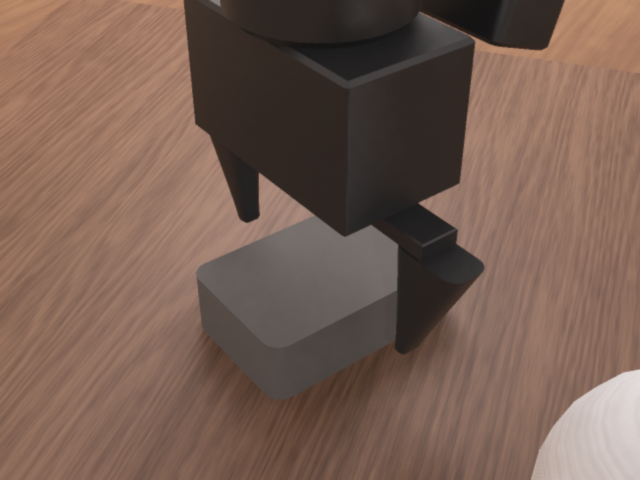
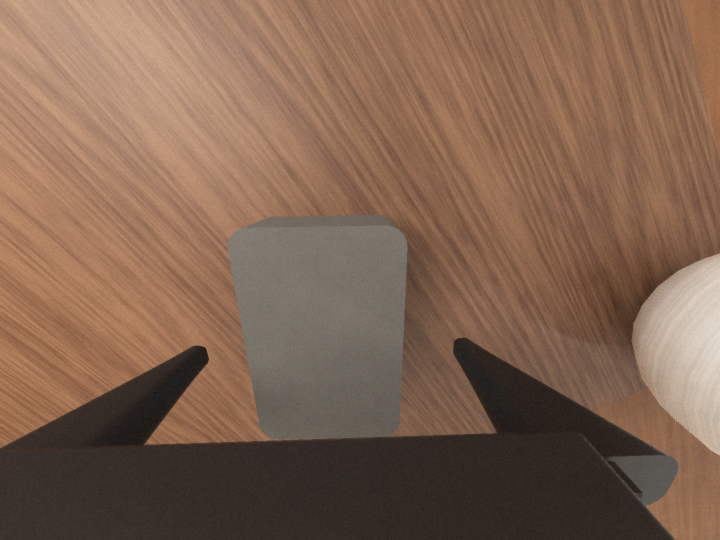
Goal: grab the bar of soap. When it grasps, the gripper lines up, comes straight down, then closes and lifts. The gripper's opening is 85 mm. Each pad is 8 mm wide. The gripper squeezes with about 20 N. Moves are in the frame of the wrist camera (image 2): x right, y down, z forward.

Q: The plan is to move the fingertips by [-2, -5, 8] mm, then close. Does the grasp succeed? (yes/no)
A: yes

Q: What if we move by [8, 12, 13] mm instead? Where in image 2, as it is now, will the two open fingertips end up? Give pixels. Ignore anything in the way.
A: [246, 373] and [461, 367]

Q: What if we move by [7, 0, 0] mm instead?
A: [226, 353] and [472, 345]

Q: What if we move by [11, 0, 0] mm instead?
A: [238, 354] and [484, 346]

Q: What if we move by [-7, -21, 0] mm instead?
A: [186, 292] and [432, 286]
